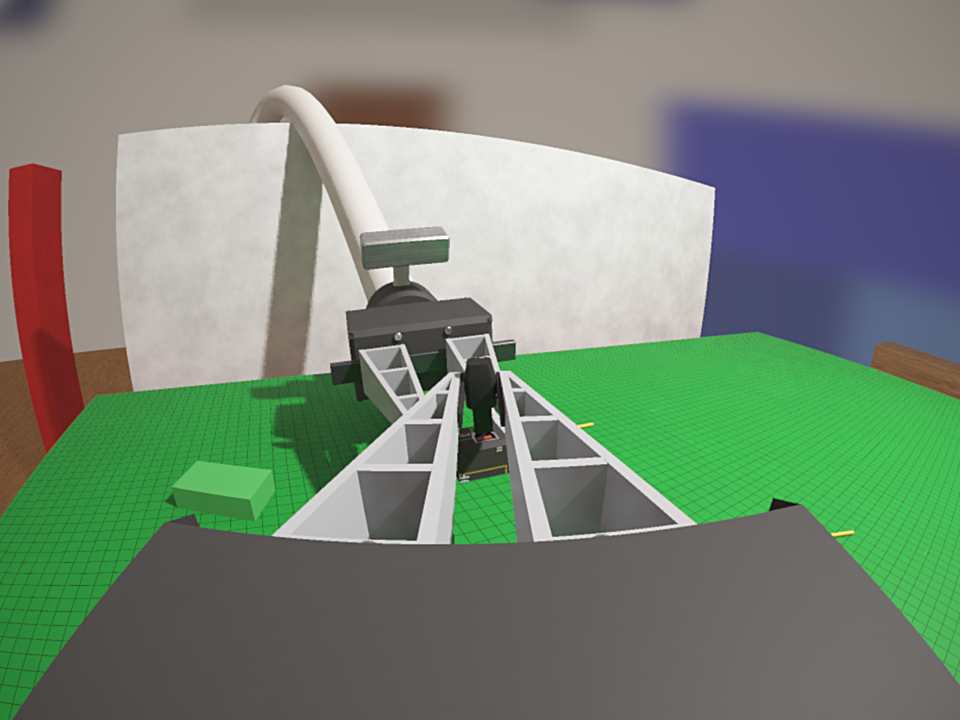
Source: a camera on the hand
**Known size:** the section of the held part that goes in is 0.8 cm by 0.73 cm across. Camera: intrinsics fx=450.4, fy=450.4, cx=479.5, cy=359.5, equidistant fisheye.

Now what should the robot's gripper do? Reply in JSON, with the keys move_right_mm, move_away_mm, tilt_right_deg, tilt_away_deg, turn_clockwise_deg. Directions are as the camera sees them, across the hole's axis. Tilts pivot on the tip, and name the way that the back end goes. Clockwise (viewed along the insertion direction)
{"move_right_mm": 0.1, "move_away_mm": -0.3, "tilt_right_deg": 2, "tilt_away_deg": 0, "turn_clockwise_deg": -17}
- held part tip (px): [483, 428]
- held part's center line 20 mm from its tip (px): [480, 385]
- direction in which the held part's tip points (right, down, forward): [0.07, 0.95, 0.31]
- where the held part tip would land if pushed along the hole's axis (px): [484, 435]
